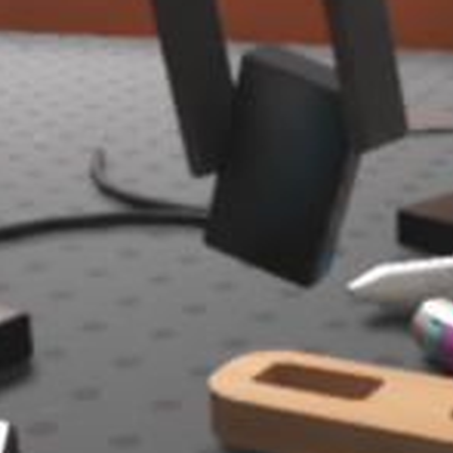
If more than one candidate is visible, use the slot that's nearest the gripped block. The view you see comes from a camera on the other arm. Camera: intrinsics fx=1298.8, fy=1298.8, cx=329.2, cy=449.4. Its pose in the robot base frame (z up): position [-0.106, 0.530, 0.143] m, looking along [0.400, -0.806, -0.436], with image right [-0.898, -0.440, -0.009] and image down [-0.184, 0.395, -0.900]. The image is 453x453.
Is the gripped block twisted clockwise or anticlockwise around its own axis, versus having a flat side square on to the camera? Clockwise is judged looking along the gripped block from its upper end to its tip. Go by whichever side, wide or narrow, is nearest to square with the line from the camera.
clockwise
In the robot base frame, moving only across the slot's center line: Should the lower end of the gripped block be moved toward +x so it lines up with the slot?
no
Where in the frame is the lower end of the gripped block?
(265, 258)
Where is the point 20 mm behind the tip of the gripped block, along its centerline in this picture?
(285, 177)
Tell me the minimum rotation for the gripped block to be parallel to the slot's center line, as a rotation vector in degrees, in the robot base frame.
[3, 17, 0]
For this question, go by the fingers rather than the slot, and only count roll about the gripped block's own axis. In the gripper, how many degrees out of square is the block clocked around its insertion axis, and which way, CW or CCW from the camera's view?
6° CCW
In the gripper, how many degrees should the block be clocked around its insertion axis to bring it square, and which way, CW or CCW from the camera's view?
6° CW
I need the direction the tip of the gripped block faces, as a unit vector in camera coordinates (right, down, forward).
[-0.24, 0.78, 0.57]
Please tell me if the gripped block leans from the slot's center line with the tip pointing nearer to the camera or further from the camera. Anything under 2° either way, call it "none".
further
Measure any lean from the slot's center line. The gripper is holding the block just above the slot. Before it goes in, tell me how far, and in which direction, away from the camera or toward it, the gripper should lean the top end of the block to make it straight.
11 degrees, away from the camera
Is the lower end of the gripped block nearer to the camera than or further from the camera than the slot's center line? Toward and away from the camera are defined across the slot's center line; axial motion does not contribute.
further
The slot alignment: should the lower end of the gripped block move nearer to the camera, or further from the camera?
nearer
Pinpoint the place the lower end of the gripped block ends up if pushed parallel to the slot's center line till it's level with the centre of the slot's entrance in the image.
(269, 373)
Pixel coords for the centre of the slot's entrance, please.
(318, 380)
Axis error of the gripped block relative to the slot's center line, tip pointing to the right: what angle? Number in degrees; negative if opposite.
-14
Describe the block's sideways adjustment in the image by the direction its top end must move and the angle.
Left, 14°
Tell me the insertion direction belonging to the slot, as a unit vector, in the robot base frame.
[0.00, 0.00, -1.00]
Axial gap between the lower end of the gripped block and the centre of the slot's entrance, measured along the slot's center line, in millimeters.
27.6 mm
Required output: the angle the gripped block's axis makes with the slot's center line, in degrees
18
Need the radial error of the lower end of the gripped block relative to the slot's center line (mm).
12.0
